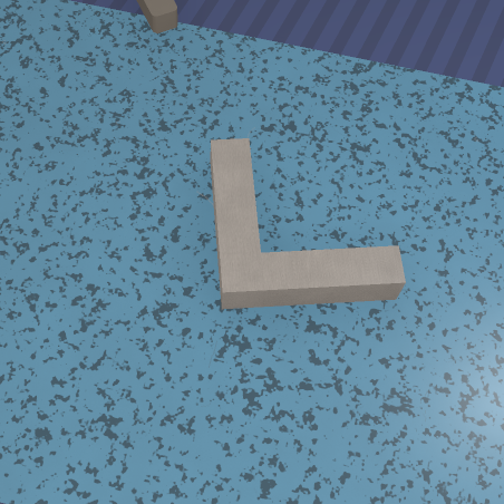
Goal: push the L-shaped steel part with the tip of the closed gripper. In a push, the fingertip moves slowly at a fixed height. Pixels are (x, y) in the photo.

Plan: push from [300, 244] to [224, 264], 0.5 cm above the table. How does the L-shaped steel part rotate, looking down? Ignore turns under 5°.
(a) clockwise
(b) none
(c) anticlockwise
b
